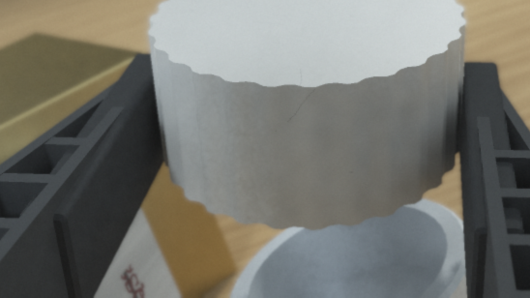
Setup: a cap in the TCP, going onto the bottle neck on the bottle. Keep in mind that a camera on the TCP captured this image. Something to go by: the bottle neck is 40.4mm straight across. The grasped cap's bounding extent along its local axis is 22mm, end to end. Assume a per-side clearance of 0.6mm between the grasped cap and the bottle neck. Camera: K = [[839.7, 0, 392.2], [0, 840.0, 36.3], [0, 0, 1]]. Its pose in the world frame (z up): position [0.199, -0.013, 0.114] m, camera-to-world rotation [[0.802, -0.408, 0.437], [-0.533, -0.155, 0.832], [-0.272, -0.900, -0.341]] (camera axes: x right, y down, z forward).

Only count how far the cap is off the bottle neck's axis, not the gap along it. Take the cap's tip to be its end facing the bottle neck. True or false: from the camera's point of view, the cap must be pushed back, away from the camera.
False

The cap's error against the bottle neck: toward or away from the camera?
Away

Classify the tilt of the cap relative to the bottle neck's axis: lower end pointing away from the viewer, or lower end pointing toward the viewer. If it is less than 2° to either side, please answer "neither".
away

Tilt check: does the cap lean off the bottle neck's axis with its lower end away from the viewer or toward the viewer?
away

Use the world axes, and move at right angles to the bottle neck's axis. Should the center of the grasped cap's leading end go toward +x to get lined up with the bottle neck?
no

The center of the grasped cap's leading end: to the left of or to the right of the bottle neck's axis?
right

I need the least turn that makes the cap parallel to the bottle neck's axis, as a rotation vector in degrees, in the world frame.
[-12, -11, 0]

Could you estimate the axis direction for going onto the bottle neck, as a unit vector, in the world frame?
[0.00, 0.00, -1.00]

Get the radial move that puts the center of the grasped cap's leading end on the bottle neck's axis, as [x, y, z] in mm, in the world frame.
[-3.4, -4.0, 0.0]

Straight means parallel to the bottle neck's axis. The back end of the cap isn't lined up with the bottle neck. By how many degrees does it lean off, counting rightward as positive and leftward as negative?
+15°
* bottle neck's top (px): (347, 265)
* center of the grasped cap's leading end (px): (314, 138)
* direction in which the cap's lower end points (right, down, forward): [-0.01, 0.91, 0.42]
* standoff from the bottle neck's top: 20.6 mm
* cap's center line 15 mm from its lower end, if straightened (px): (284, 53)
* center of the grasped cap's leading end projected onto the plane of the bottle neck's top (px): (351, 245)
